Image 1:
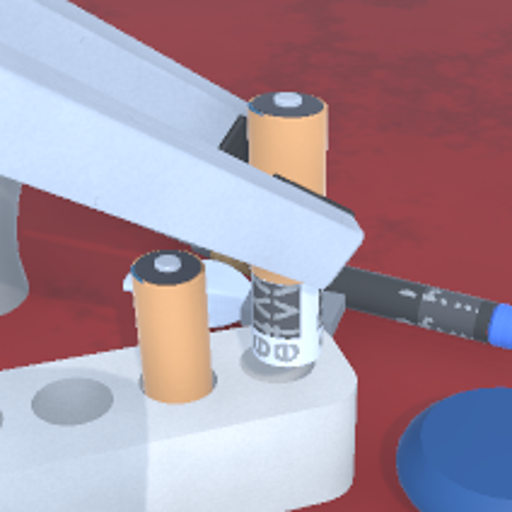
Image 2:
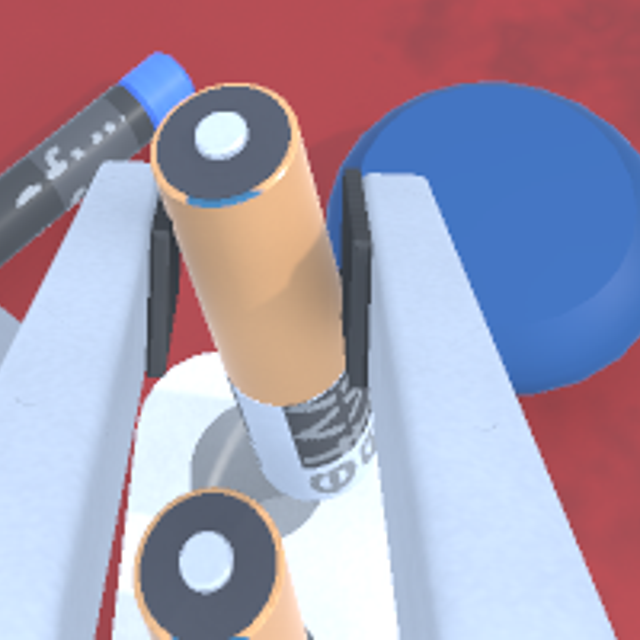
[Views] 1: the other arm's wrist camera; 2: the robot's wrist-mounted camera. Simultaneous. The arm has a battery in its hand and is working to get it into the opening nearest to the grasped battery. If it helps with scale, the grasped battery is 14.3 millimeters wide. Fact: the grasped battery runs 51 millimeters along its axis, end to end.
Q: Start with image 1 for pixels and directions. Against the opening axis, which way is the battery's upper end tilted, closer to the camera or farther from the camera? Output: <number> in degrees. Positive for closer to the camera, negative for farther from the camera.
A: -4
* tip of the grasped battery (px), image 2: [317, 437]
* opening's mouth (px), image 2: [258, 468]
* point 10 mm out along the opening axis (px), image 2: [246, 423]
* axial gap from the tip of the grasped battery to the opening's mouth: 0.79 cm
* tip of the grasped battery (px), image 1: [286, 350]
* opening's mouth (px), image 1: [277, 361]
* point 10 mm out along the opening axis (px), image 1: [277, 321]
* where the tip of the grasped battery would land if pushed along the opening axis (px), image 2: [325, 473]
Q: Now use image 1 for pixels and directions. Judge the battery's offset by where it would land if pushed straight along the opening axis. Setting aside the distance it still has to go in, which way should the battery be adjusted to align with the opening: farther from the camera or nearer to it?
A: Farther
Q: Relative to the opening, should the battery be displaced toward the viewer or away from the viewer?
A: Away from the viewer
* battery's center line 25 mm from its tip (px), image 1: [287, 235]
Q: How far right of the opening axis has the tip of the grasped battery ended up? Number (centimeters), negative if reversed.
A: +0.20
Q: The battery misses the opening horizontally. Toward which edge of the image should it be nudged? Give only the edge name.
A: left
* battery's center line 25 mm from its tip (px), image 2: [274, 301]
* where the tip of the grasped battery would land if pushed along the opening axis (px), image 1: [287, 382]
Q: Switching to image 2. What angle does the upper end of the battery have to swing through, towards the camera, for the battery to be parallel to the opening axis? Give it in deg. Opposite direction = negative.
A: +3
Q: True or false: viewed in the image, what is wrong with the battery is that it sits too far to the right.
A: True
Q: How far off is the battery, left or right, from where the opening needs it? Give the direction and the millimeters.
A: 7.3 mm right
